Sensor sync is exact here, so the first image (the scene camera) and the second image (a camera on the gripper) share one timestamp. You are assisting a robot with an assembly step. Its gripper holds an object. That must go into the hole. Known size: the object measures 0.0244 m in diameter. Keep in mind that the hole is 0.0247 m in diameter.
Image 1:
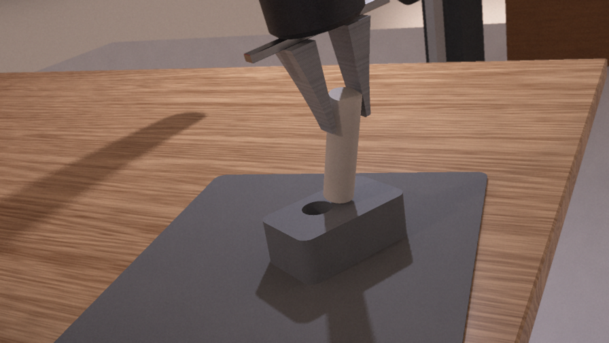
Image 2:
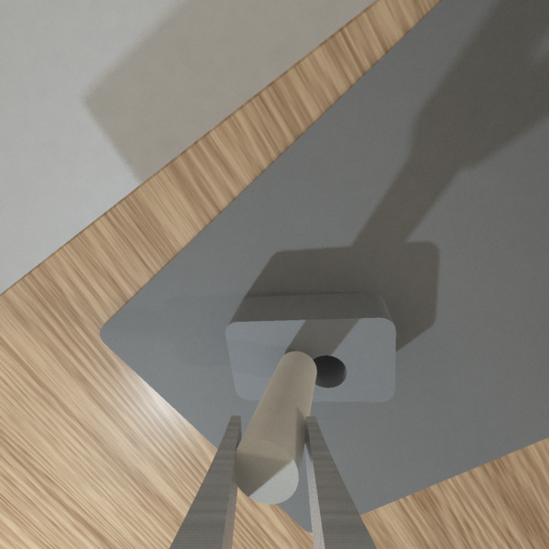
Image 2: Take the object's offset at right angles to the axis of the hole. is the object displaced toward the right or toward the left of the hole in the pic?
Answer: toward the left
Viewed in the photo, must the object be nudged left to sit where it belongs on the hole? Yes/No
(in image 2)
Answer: No
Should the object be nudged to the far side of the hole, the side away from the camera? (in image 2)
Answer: Yes
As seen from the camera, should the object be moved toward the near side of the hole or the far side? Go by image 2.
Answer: far
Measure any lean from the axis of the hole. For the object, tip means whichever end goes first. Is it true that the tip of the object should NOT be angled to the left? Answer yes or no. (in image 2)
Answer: no
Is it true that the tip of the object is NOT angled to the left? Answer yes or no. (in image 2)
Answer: yes
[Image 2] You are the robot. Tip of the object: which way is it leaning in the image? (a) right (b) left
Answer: a
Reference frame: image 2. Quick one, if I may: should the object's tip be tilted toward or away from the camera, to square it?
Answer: Toward
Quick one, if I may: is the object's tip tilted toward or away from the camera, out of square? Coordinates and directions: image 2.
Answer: Away
